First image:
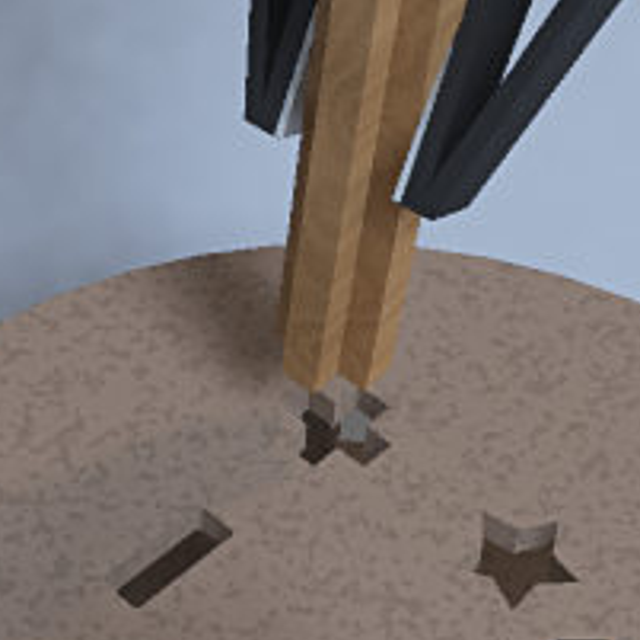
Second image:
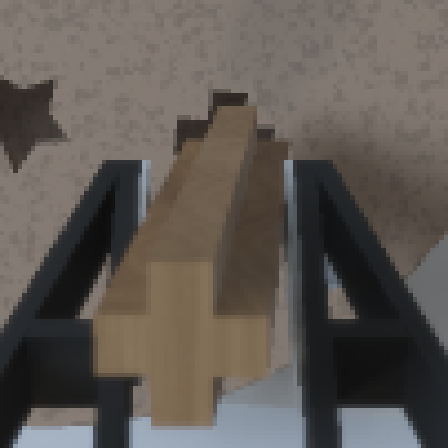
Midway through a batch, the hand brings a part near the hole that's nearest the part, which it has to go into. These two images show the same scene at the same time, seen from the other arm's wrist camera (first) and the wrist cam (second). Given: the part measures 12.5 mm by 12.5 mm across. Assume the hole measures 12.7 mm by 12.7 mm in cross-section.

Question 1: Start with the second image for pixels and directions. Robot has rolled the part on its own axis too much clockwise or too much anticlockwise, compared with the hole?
anticlockwise
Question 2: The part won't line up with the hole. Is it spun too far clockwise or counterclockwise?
It's spun 6° too far counterclockwise.
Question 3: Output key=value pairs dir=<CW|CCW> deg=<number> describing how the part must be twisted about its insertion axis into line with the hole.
dir=CW deg=6
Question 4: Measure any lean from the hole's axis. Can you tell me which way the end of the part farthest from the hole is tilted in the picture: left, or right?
Left
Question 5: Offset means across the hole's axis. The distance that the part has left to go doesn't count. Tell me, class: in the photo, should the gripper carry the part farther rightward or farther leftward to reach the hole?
It should carry it farther leftward.
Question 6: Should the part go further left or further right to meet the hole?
left
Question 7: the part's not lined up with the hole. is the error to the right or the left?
to the right
